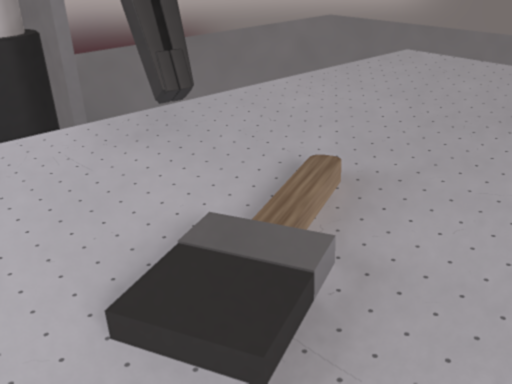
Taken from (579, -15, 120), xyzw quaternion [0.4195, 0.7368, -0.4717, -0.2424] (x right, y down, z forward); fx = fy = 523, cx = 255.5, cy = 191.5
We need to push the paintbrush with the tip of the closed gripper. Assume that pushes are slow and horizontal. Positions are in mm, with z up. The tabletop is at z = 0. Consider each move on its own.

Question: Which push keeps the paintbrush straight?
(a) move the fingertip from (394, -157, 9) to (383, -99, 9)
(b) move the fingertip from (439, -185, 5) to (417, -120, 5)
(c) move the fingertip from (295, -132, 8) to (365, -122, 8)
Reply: (c)

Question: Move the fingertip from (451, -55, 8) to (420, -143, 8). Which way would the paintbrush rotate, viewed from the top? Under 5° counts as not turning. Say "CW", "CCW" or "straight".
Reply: CW

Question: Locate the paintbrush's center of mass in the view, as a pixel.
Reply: (259, 249)

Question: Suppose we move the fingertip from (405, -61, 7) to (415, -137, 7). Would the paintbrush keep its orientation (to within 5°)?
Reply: No.

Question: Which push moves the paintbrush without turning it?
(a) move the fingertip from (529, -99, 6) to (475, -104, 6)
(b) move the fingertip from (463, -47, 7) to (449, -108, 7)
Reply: (a)
